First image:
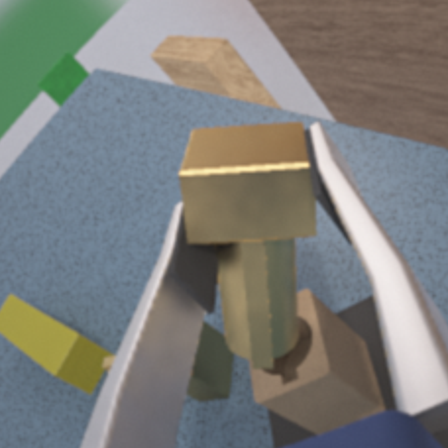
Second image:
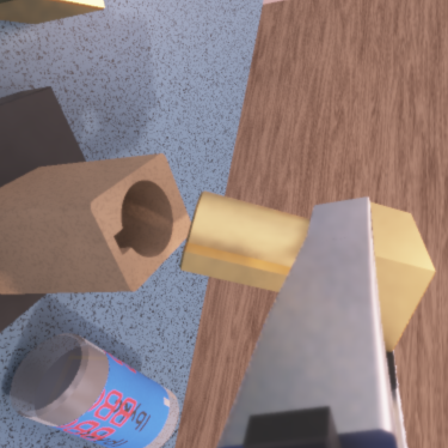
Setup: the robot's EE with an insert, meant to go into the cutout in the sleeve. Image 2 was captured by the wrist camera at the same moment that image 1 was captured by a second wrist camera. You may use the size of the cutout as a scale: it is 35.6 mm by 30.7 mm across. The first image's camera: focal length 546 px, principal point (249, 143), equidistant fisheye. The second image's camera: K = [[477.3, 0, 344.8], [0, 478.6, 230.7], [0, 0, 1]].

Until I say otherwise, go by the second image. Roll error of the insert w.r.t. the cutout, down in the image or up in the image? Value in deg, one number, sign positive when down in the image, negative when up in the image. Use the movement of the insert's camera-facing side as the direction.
-1.6
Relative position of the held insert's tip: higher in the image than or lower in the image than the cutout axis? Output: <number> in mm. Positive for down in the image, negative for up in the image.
5.2
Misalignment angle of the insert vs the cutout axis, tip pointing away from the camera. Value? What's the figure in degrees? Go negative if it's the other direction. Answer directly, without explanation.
-30.2
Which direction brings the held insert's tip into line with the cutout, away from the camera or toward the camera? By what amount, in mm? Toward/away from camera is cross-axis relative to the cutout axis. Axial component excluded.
6.0 mm away
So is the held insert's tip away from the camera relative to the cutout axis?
no
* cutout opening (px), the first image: (283, 344)
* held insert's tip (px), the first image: (262, 337)
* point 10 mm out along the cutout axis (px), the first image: (271, 336)
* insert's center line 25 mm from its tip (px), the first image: (258, 290)
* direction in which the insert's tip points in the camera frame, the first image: [0.07, 0.93, 0.35]
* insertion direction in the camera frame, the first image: [0.55, 0.63, 0.55]
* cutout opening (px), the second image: (149, 218)
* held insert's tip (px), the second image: (191, 229)
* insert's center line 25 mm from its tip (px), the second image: (257, 245)
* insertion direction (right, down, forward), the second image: [-0.96, 0.05, 0.28]
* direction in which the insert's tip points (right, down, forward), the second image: [-0.94, -0.25, -0.24]
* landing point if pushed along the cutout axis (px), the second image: (139, 232)
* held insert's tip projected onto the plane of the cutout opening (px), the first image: (289, 357)
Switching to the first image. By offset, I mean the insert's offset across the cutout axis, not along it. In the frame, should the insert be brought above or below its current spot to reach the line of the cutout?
Above
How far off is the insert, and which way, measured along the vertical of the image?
2.9 mm toward the bottom
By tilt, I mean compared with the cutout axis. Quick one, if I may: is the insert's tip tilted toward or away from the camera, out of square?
Away
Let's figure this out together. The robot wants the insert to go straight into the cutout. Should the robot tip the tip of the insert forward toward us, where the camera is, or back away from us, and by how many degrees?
Forward toward us, 4.3 degrees.
